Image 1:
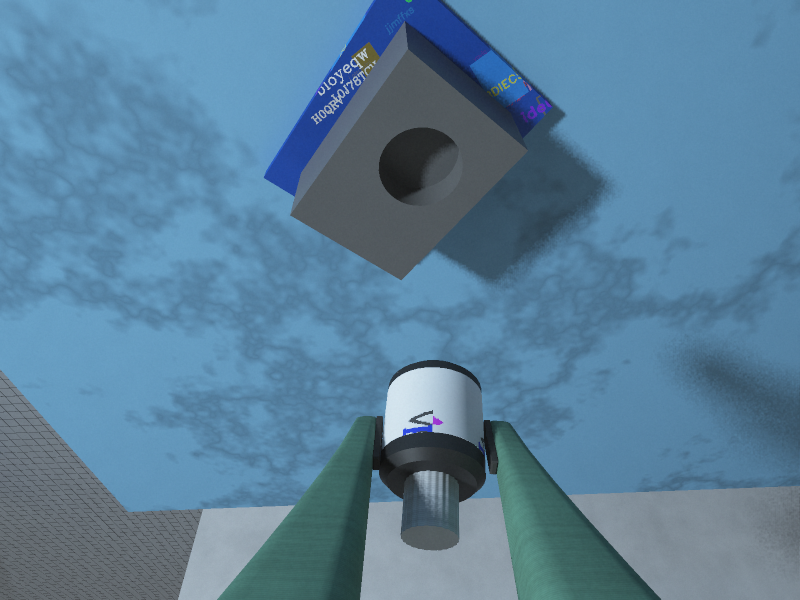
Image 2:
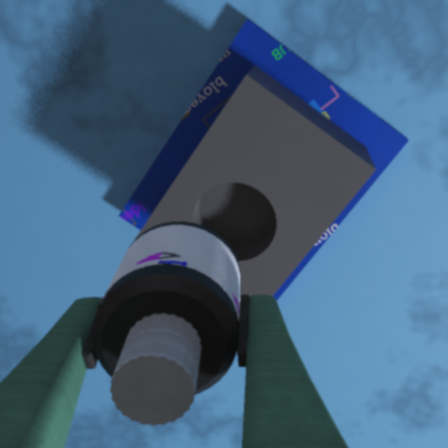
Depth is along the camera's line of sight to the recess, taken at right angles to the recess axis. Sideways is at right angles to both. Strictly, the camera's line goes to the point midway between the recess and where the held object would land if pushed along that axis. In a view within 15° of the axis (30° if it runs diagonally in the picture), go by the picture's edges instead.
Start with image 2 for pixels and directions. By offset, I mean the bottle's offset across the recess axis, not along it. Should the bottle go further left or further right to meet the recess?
right
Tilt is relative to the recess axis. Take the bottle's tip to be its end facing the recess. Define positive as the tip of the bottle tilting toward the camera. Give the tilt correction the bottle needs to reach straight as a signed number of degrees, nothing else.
2
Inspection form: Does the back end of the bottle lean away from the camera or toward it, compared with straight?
The back end leans 2° toward the camera.
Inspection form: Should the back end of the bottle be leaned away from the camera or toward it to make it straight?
The back end should be leaned 2° away from the camera.
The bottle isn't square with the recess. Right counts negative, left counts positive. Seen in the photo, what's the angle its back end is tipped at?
-5°
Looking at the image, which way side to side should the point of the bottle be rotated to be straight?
Right
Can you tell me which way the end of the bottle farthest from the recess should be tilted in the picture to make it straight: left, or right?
Left
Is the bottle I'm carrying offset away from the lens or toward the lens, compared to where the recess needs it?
It's offset toward the lens.
